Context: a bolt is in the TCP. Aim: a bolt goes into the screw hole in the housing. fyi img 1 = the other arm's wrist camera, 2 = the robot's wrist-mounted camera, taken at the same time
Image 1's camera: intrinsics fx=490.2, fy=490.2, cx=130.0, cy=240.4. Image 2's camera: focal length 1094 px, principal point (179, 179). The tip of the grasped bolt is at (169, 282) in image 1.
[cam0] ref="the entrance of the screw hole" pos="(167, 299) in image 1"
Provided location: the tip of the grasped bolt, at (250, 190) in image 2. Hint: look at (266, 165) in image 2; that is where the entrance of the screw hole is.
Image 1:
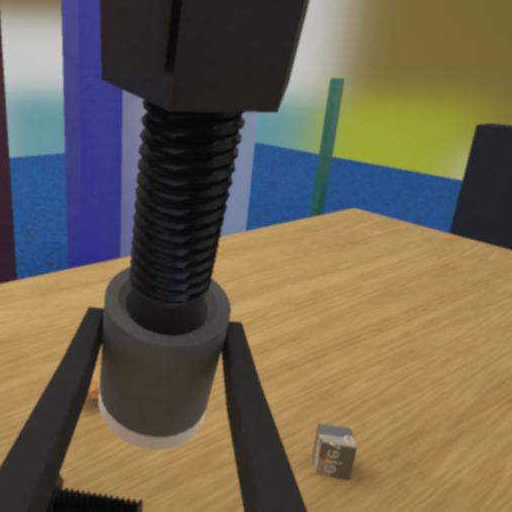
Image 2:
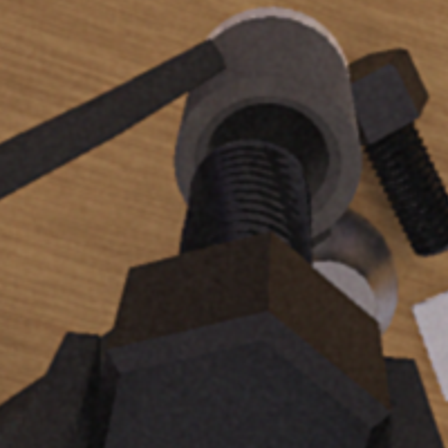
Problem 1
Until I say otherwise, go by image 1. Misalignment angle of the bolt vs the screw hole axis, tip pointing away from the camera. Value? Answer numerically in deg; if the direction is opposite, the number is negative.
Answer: 0
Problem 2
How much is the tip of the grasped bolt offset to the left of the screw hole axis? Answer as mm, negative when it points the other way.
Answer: 0
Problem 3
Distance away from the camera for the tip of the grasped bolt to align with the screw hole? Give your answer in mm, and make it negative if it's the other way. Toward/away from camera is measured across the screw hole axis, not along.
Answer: +3
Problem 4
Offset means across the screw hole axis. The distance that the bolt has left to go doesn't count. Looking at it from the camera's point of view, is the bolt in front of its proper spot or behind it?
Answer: front
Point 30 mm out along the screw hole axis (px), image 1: (183, 196)
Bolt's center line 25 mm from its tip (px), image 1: (182, 190)
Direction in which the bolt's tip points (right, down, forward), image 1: [-0.07, 0.82, 0.57]
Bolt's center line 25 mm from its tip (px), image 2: (244, 264)
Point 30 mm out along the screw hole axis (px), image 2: (263, 249)
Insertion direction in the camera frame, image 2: [0.09, -0.42, 0.90]
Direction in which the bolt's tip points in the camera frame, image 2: [0.09, -0.42, 0.90]
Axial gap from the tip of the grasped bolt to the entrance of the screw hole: 8 mm
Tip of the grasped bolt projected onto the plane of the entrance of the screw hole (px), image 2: (251, 170)
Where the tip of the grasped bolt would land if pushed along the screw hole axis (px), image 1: (165, 306)
